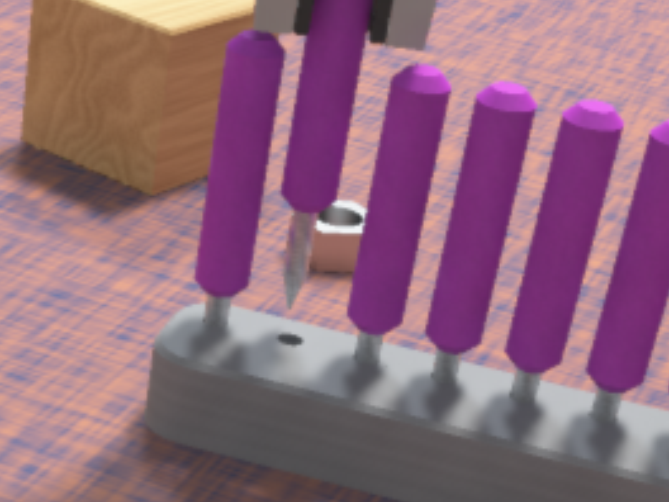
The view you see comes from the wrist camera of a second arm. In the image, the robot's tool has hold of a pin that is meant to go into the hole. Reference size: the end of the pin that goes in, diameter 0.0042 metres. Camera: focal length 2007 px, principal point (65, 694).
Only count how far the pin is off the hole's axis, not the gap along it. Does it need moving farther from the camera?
No.
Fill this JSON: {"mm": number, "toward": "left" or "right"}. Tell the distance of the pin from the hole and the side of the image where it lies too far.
{"mm": 1.1, "toward": "left"}
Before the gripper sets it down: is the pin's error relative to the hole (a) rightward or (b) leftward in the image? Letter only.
b
